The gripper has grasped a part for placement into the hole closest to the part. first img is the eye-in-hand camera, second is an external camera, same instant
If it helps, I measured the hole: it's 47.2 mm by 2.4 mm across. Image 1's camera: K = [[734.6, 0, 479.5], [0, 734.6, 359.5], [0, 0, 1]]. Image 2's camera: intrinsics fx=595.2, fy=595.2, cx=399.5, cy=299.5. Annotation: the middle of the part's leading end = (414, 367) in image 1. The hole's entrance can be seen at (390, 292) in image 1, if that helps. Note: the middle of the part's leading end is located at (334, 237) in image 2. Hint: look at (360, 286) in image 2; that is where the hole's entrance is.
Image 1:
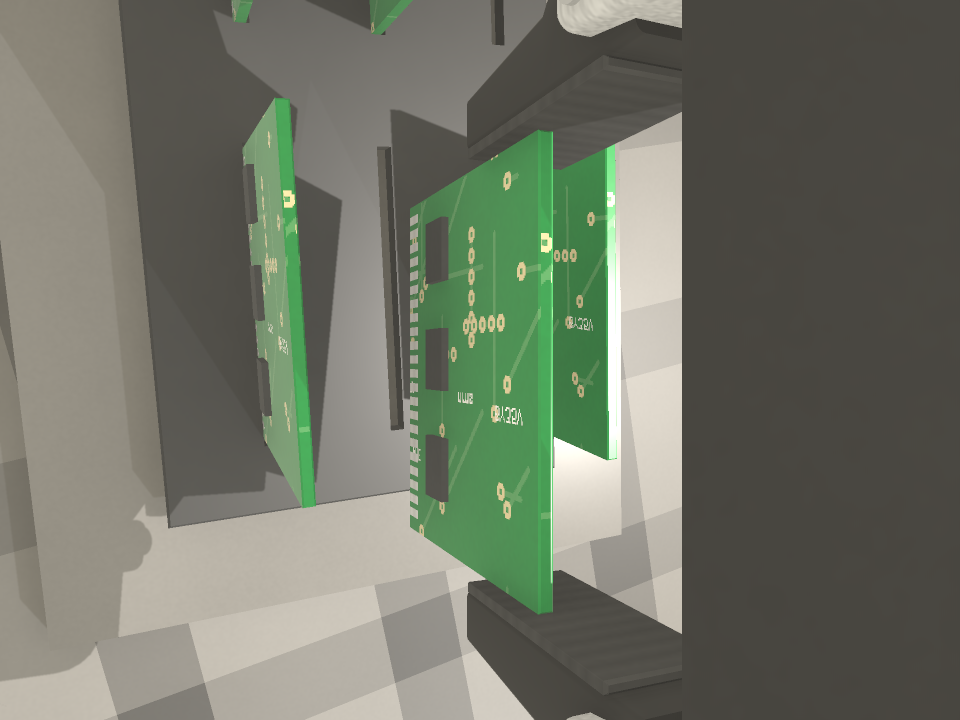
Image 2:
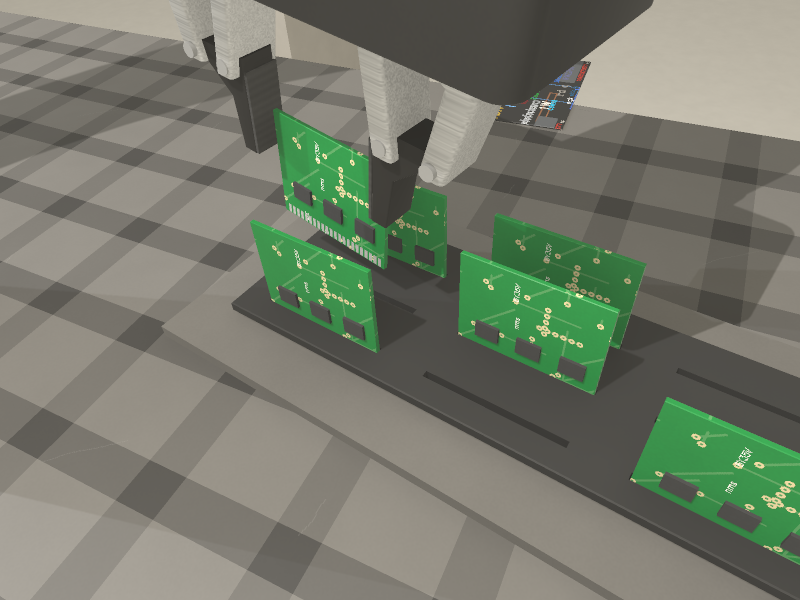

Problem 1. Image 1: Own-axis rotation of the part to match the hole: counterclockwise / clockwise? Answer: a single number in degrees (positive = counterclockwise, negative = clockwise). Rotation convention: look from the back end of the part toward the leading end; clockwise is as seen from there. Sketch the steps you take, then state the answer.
Across its leading end, its midline runs from (414, 212) to (414, 523)
Matched to the hole, that would run from (402, 211) to (427, 521)
So it's rolled about 5° clockwise
=> 5
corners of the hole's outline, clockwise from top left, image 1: (376, 146), (390, 146), (404, 429), (390, 430)
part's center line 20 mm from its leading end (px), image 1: (466, 369)
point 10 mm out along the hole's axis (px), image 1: (408, 294)
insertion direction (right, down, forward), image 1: [-0.39, -0.12, 0.91]
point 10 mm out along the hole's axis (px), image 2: (357, 266)
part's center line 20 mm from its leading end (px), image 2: (332, 191)
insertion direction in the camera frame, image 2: [0.05, 0.71, 0.70]
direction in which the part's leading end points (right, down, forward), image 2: [-0.04, 0.66, 0.75]
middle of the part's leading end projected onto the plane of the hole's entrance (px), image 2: (340, 273)
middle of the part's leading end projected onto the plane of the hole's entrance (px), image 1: (383, 354)
